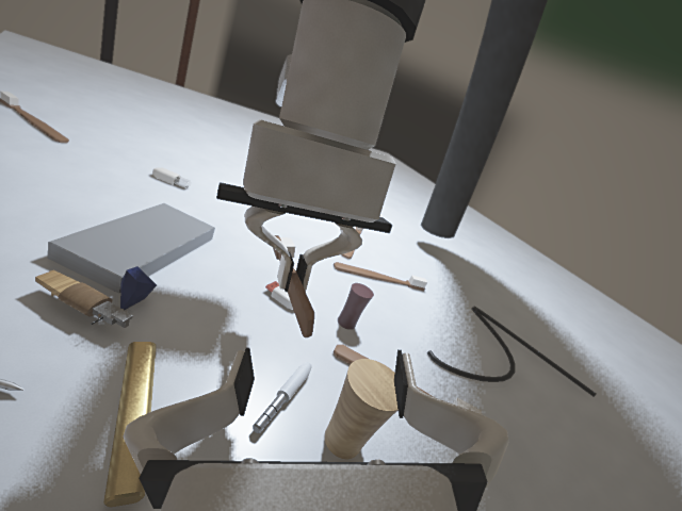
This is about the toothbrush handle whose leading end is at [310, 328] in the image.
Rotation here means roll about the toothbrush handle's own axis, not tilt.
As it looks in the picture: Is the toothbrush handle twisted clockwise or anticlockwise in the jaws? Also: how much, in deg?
7° anticlockwise

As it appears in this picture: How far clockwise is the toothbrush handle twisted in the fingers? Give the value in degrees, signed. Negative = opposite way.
-7
